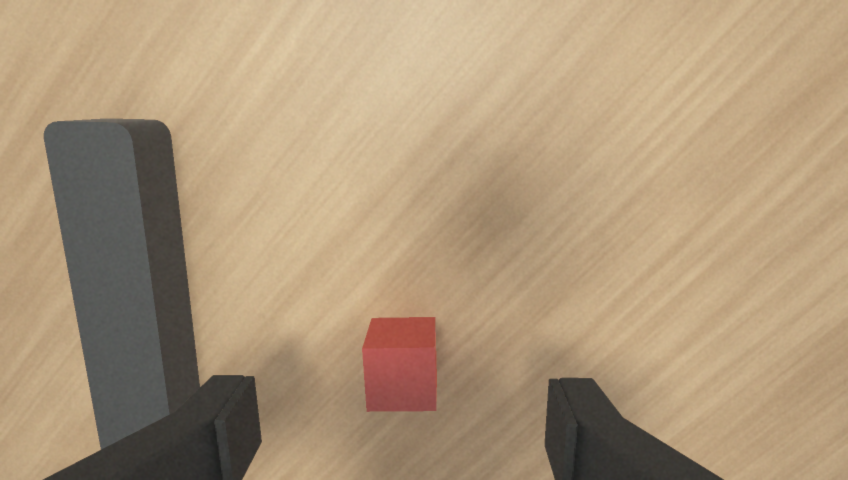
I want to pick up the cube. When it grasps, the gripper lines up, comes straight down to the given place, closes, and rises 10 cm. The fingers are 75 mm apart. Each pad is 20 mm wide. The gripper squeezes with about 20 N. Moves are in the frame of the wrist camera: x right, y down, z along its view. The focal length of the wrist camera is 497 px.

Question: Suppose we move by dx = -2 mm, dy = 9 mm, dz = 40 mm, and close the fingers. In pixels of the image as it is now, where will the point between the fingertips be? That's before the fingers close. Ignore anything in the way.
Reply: (402, 397)

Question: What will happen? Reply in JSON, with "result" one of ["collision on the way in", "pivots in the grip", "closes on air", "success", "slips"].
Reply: {"result": "success"}

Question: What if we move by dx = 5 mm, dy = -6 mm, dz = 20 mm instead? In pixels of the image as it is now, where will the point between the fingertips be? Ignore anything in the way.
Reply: (421, 367)
